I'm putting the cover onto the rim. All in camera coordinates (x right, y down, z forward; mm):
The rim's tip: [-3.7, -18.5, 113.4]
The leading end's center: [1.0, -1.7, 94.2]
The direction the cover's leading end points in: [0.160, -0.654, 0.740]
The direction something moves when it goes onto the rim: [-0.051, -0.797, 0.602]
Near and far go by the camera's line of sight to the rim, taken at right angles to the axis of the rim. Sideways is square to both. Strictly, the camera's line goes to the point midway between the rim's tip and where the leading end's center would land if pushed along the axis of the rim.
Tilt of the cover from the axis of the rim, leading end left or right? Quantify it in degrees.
12° right
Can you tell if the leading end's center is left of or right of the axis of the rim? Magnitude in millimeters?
3.6 mm right
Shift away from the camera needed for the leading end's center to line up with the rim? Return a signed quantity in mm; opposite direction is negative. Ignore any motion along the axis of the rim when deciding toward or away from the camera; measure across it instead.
5.2
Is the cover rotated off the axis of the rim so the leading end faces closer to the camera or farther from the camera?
Farther
